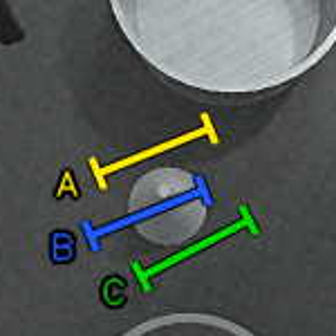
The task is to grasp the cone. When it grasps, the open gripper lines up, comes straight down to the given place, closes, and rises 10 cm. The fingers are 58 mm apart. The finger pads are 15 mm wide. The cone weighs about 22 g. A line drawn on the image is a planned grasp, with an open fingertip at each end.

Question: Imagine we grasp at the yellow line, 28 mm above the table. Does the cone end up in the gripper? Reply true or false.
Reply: false
